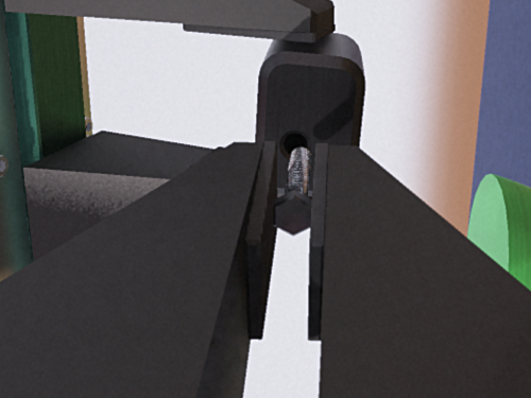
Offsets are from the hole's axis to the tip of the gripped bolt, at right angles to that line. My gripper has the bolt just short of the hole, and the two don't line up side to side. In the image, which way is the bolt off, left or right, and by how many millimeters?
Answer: Right, 1.4 mm
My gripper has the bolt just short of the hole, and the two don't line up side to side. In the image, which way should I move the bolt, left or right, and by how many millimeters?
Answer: Left, 1.4 mm
